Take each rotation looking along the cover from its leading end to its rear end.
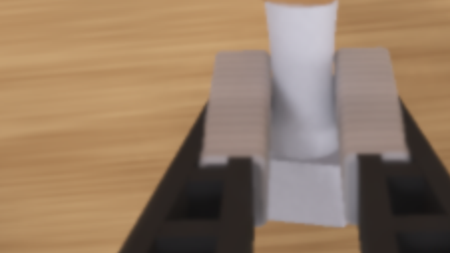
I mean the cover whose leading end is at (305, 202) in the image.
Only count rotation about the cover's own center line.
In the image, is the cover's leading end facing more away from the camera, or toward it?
Away
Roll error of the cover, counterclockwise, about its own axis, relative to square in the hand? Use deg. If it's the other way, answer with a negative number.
12
